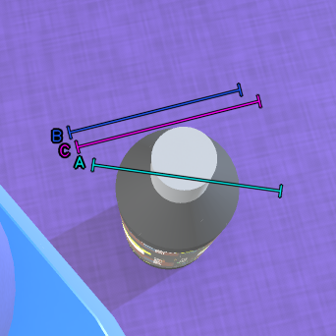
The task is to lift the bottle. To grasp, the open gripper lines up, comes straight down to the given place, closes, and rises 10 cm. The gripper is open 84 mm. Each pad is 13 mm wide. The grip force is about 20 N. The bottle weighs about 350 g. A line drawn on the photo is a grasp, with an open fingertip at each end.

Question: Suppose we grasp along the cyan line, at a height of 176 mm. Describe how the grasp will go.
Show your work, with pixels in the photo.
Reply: Open fingertips: (93, 164) and (280, 191)
Way in: clear.
The fingers overlap it by 14 mm from their tips.
Width at the pads: 27 mm
Once gripped, the pads press on it head-on.
Weight: about 350 g
Center of mass: (172, 206), 5 mm horizontally from the middle of where it's gripped
The pads can hold that.
Answer: It's held firmly, and lifts cleanly.
